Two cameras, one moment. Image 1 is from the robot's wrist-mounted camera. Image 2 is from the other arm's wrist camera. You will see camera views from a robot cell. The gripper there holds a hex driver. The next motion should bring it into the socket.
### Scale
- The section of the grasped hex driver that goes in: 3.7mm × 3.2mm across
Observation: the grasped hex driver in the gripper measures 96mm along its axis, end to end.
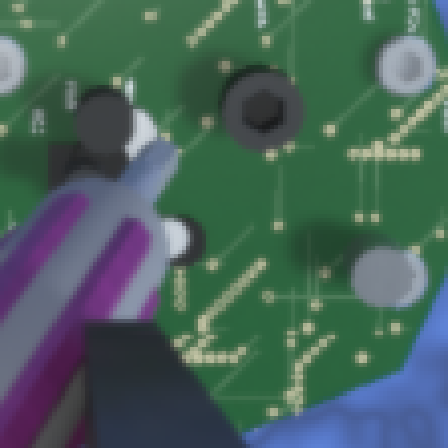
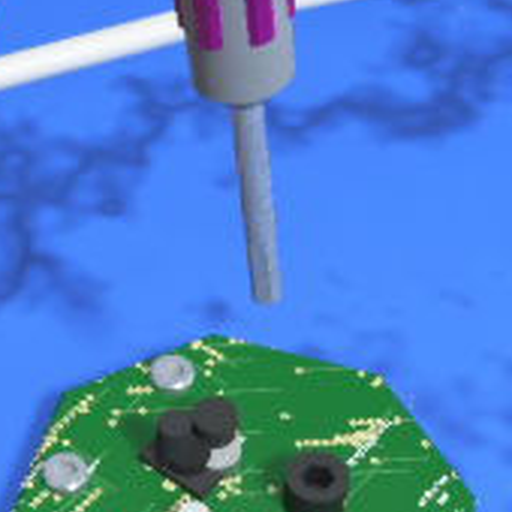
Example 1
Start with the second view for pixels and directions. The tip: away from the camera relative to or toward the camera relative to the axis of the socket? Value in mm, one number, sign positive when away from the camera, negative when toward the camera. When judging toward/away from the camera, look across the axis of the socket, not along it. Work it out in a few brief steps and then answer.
Tip at (266, 297), socket at (317, 476)
Gap along the axis ≈ 25.1 mm
Pushed straight in, it lands at (248, 426)
Its miss has a component of 38.1 px away from the camera
Scale that way ≈ 6.01 px/mm
Offset = 38.1 / 6.01 = 6.3 mm
=> 6.3
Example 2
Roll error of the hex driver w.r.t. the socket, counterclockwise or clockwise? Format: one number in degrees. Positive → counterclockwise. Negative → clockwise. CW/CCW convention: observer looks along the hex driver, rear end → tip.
0
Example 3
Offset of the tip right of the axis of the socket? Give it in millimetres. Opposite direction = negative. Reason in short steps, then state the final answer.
Tip at (266, 297), socket at (317, 476)
Gap along the axis ≈ 25.1 mm
Pushed straight in, it lands at (248, 426)
Its miss has a component of 76.8 px left
Scale that way ≈ 7.68 px/mm
Offset = 76.8 / 7.68 = 10.0 mm
=> -10.0
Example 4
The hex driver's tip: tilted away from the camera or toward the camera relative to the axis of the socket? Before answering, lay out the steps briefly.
If it were straight, the hex driver would be seen about 43° from end-on
It's seen about 48° from end-on
Its rear end leans 48 - 43 = 5° away from the camera, so its tip points toward the camera
=> toward
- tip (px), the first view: (160, 155)
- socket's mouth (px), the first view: (263, 112)
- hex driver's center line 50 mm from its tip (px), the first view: (55, 310)
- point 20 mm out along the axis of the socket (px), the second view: (337, 377)
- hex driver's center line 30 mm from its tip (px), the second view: (244, 95)
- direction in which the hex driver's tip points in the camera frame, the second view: [0.17, 0.64, 0.75]
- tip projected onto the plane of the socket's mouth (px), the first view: (147, 106)
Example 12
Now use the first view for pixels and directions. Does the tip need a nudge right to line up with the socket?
yes
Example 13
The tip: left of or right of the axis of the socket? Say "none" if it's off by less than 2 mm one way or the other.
left
